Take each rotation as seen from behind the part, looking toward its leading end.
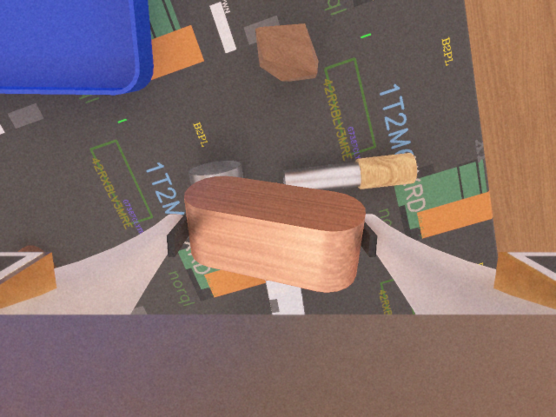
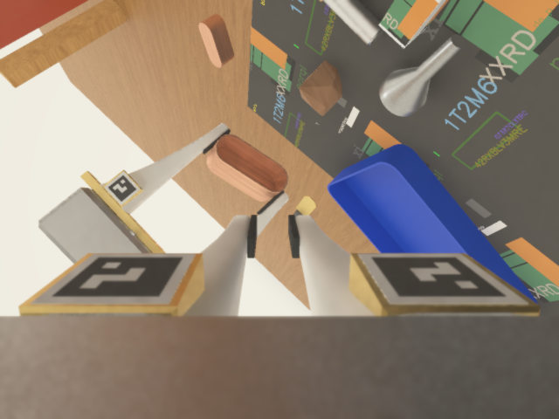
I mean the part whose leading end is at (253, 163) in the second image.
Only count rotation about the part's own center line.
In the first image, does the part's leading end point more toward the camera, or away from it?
away
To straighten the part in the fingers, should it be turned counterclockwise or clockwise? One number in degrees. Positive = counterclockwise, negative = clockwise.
+18.4
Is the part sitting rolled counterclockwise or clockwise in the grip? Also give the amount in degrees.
18.4 degrees clockwise
